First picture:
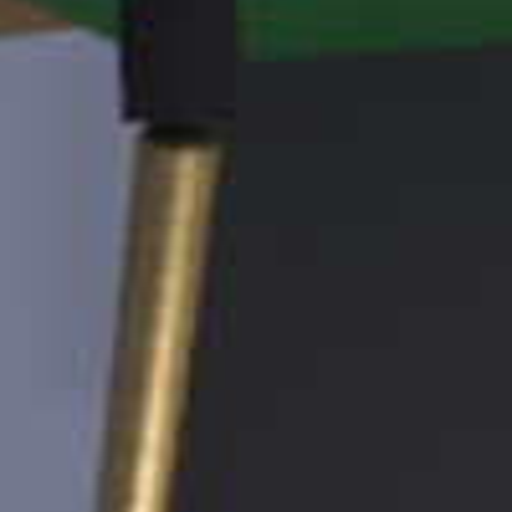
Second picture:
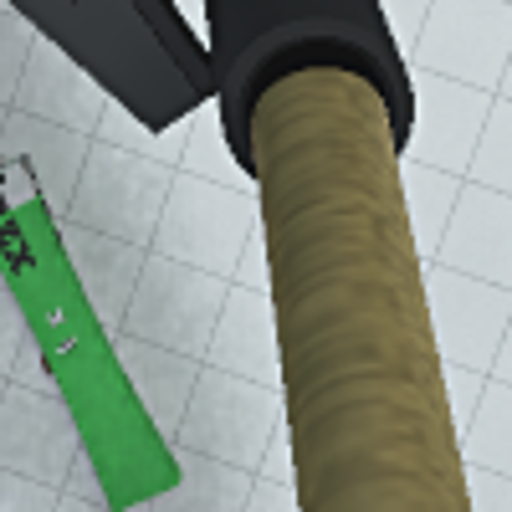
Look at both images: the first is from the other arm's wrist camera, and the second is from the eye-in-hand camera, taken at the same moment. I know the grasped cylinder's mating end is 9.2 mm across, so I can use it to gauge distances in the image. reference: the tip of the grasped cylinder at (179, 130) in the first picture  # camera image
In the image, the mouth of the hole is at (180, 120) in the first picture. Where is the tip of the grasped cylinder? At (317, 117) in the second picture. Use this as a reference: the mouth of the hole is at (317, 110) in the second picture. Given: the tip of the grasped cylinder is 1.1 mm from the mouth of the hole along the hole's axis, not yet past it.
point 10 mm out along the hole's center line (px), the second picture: (331, 163)
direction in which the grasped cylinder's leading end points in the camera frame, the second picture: [0.02, -0.50, 0.87]
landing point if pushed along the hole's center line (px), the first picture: (179, 120)
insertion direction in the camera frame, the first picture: [-0.02, -0.98, -0.21]
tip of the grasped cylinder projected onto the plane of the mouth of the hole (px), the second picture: (316, 111)
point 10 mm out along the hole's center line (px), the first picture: (181, 210)
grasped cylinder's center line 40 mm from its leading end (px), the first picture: (139, 442)
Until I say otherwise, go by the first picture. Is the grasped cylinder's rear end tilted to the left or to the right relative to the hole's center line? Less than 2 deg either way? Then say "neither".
left
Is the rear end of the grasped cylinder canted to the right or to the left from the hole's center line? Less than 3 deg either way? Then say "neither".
left
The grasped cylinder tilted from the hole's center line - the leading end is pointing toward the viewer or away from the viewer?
toward
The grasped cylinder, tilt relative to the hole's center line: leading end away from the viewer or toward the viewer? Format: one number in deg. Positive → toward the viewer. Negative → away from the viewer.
+13
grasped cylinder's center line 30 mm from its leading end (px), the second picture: (369, 423)
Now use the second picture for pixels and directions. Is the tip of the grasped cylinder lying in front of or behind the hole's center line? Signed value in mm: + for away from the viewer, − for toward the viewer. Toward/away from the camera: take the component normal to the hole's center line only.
0.0
